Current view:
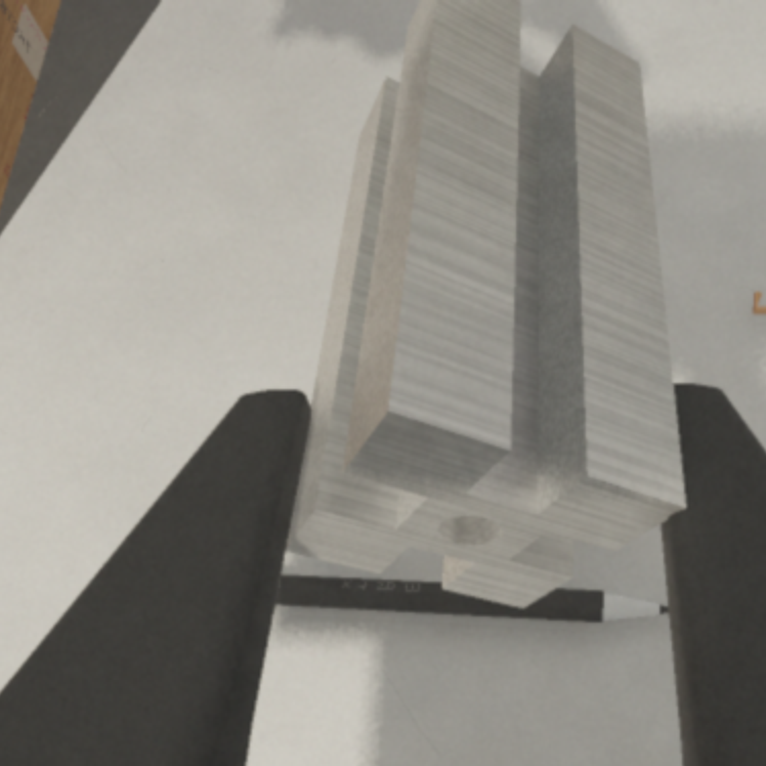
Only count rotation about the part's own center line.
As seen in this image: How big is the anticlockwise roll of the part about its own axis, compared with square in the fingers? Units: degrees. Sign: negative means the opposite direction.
-32
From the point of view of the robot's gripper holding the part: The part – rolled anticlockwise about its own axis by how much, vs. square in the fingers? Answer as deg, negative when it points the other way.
-32
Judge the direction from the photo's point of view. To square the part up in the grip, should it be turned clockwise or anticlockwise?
Anticlockwise
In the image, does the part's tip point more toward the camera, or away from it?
Away
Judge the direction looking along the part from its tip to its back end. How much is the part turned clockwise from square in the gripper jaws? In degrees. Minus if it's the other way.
-32
